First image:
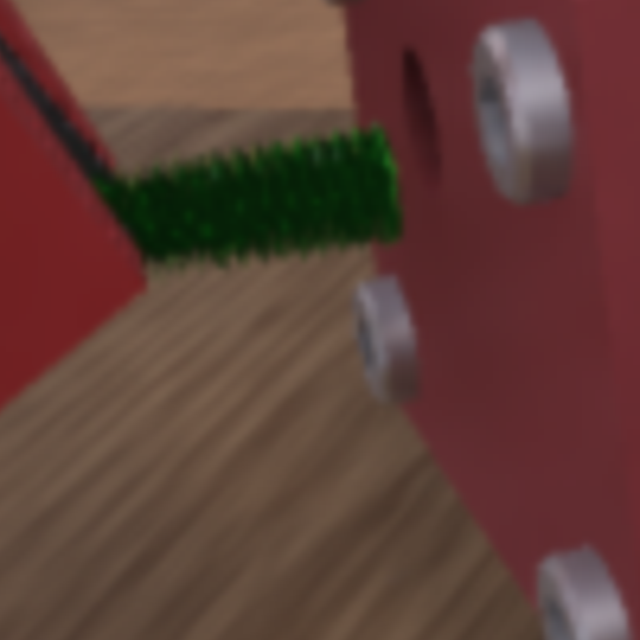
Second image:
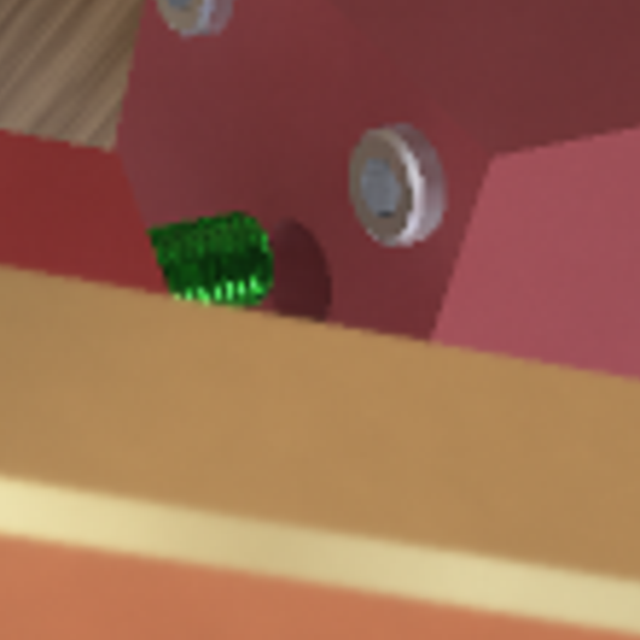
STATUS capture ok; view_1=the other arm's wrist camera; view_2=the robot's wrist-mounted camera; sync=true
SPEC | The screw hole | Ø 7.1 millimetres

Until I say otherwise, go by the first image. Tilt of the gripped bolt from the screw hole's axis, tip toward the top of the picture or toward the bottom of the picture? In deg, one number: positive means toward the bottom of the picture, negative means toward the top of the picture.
1.3

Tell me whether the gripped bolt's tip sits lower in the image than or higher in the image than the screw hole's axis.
lower

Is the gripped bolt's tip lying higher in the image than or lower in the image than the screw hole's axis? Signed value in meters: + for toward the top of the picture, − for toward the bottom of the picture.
-0.0026
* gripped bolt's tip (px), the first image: (390, 183)
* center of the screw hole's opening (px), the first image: (420, 121)
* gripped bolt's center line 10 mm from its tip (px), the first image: (182, 215)
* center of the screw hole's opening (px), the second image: (296, 277)
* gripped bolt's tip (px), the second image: (247, 258)
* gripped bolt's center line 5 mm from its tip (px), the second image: (181, 271)
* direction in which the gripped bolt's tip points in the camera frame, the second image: [0.81, -0.18, 0.56]
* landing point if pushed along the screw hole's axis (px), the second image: (272, 253)
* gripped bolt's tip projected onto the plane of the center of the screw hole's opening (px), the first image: (427, 176)
